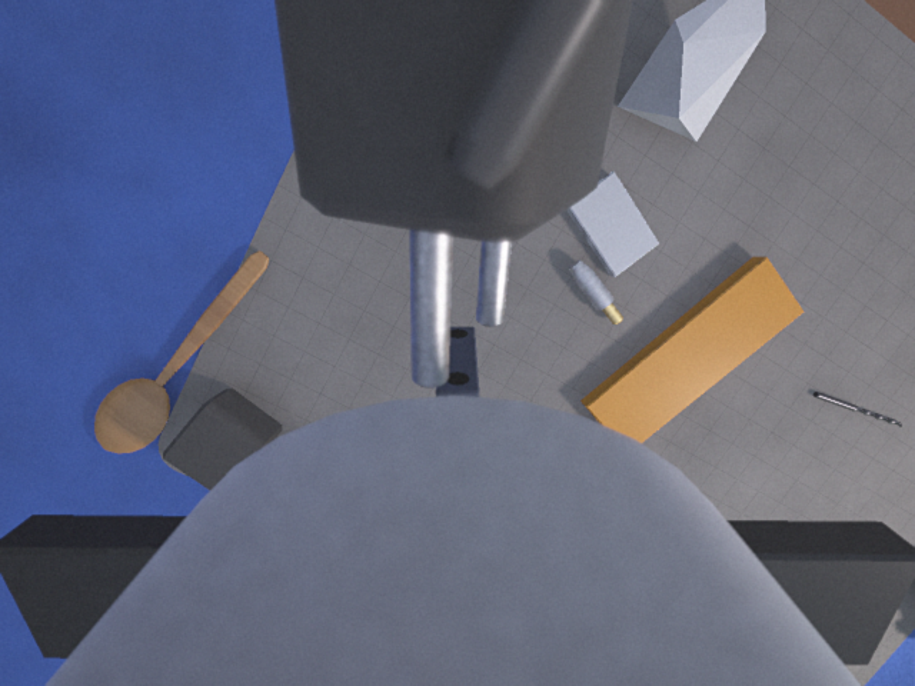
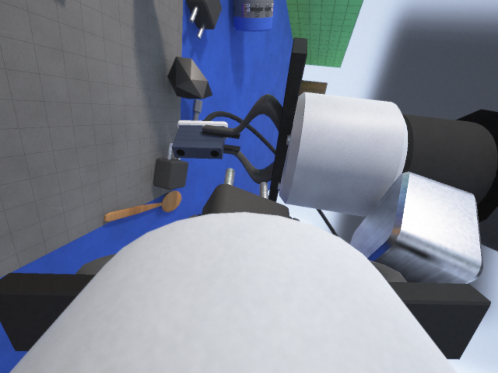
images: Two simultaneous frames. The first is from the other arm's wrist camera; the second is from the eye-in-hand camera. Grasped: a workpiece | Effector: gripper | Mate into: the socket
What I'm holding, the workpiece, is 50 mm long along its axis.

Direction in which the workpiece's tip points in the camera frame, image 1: [-0.04, 0.88, 0.47]

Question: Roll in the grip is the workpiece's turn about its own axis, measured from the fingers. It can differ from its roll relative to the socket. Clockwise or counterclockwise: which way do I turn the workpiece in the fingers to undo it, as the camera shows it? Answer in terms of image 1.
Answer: counterclockwise

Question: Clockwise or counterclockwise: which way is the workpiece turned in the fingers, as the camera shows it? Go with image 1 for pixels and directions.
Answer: clockwise
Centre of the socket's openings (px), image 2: x=197, y=153
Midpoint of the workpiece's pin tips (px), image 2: x=247, y=177
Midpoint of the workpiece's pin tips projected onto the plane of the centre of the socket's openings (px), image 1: x=462, y=445
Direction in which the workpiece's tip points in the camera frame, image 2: [0.04, -0.73, 0.68]

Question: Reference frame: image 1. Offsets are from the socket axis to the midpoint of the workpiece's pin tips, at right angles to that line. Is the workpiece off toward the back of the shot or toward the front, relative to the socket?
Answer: Toward the front
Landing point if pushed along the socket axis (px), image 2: x=248, y=153

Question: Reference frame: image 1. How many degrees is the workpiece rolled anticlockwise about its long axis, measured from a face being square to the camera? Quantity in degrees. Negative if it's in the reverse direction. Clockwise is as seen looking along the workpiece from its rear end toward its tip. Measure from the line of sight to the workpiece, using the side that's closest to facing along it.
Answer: -24
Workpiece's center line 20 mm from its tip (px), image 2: x=245, y=209

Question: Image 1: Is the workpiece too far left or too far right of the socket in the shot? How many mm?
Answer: Right, 1.0 mm
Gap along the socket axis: 18.3 mm
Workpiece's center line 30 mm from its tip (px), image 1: x=477, y=93

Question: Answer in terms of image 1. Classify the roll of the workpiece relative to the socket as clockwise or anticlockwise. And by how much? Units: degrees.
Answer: Clockwise, 26°

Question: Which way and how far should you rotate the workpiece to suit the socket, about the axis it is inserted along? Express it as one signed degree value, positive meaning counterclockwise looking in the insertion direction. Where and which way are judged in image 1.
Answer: +26°
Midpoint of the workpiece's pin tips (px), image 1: x=463, y=347
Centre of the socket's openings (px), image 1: x=457, y=354

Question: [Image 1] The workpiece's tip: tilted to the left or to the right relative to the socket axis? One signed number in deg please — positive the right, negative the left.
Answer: -2

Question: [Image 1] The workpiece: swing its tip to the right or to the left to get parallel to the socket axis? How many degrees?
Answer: Right, 2°
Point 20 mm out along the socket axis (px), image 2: x=191, y=179

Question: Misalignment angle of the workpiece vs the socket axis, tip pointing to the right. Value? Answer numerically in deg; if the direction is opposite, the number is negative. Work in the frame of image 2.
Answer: 2

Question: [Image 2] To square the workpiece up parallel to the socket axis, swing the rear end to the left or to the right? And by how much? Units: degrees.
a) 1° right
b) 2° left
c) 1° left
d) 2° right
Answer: d
